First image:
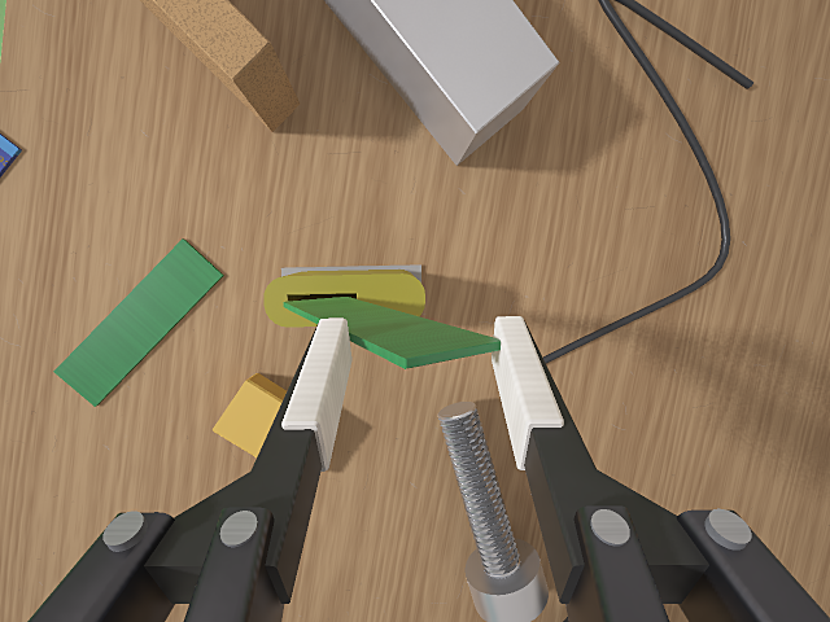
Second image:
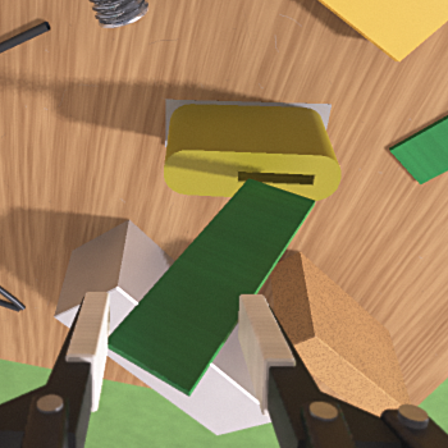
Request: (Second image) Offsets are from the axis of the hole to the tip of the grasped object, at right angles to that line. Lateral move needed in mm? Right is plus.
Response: -1.1 mm
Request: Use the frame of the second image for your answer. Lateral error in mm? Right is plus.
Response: 1.1 mm
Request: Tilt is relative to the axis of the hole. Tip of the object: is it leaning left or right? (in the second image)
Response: Right.
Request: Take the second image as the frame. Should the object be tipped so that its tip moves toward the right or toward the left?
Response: Its tip should move toward the left.
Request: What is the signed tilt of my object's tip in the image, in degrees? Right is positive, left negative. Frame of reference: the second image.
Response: 26°
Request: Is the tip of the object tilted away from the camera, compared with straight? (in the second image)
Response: Yes
